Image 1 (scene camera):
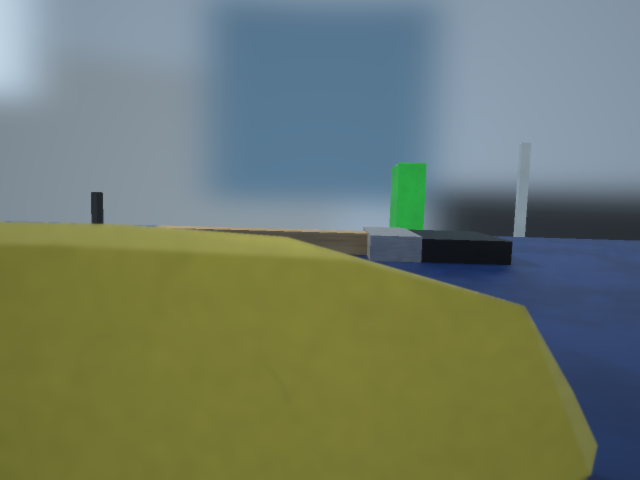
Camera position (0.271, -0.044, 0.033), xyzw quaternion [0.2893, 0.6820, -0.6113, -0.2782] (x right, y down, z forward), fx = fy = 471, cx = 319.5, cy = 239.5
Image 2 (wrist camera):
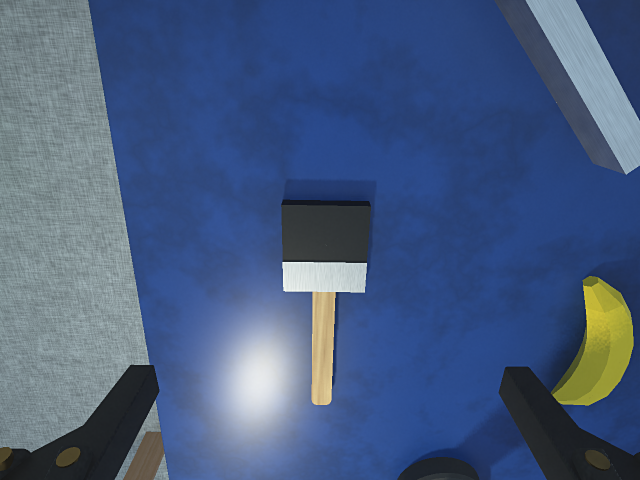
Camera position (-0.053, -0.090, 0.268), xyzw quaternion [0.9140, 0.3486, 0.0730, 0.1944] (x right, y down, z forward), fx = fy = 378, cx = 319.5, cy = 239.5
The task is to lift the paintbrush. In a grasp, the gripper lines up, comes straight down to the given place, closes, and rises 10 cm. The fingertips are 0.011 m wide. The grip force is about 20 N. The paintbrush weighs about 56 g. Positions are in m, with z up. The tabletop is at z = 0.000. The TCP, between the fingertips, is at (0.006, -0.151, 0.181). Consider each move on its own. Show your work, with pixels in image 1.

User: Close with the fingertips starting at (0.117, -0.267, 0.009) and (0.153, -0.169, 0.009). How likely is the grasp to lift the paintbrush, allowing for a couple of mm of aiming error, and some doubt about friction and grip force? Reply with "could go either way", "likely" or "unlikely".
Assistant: Open fingertips: (211, 233) and (283, 257)
Their height above the table: 0.009 m
Way in: a finger hits the paintbrush at (199, 229).
Answer: unlikely

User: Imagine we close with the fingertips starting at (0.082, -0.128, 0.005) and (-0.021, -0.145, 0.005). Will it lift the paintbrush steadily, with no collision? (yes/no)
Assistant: Open fingertips: (474, 264) and (521, 245)
Their height above the table: 0.005 m
Way in: clear.
The fingers overlap it by 0.007 m from their tips.
They meet a corner or a slope.
That's too steep for friction to hold.
Answer: no
